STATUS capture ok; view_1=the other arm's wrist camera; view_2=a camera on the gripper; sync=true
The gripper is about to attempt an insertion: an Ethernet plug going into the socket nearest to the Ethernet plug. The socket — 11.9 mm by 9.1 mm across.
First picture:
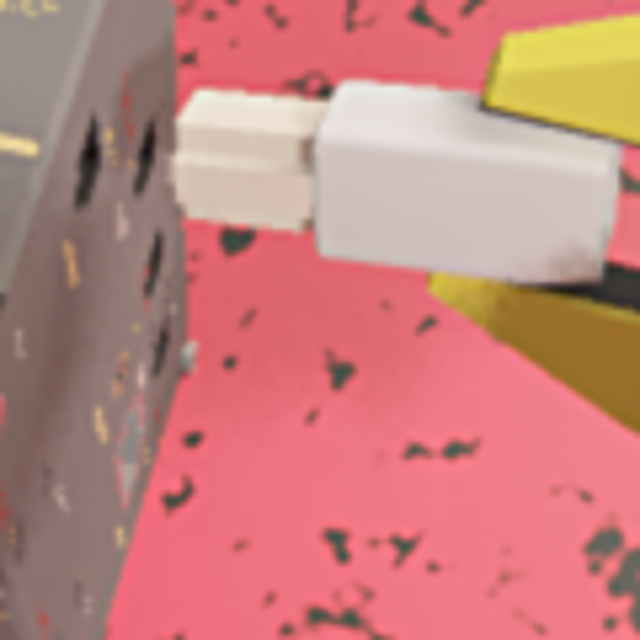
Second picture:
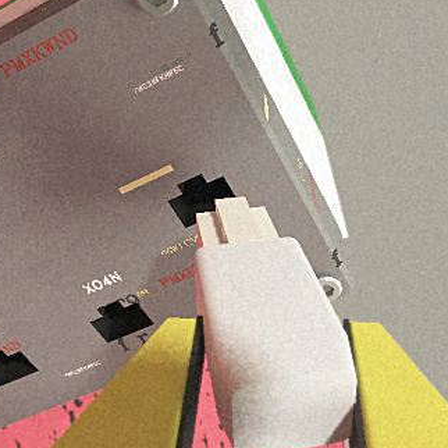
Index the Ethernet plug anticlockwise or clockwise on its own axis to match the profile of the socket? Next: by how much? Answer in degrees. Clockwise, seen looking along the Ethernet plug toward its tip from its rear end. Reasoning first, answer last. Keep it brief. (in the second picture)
Across its tip, its midline runs from (196, 230) to (264, 223)
Matched to the socket, that would run from (201, 243) to (260, 209)
So it's rolled about 26° clockwise
Answer: Anticlockwise, 26°

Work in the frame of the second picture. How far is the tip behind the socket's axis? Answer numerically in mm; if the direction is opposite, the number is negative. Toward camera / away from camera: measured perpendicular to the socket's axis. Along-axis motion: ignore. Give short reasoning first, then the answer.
The second picture: tip at (230, 226), socket at (203, 202)
The first picture: tip at (189, 154), socket at (90, 162)
Let g be the gap along the axis, d the offset away from the second picture's camera, and s the offset to the right in the second picture
s ≈ 5.1 mm
In the second picture it looks 3.5 mm out along the axis: 0.53 g + 0.85 d - 0.04 s = 3.5
In the first picture it looks 10.1 mm out along the axis: 0.98 g + 0.17 d - 0.1 s = 10.1
Solving: g = 11.3 mm, d = -2.7 mm
Answer: -2.7

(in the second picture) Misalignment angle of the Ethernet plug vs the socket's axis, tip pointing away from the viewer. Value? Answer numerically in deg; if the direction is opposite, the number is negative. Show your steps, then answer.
Tip at (230, 226)
30 mm back along its center line: (268, 338)
If it were straight, that would be at (226, 358)
The difference has a component of 18.5 px toward the viewer
At about 5.81 px/mm, that's 18.5 / 5.81 = 3.2 mm
Its rear end leans asin(3.2 / 30) = 6° that way, so its tip points away from the viewer
Answer: 6

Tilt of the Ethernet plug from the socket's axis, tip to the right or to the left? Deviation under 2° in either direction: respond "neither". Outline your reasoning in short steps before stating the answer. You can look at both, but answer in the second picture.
Tip at (230, 226)
30 mm back along its center line: (268, 338)
If it were straight, that would be at (226, 358)
The difference has a component of 40.7 px to the right
At about 7.91 px/mm, that's 40.7 / 7.91 = 5.1 mm
Its rear end leans asin(5.1 / 30) = 10° that way, so its tip points to the left
Answer: Left
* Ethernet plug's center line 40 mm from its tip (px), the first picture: (579, 196)
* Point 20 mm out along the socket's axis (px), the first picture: (268, 201)
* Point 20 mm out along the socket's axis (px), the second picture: (196, 268)
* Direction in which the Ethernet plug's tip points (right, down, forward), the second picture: [-0.19, -0.42, 0.89]
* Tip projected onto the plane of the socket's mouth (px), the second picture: (232, 192)
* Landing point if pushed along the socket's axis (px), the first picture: (87, 131)
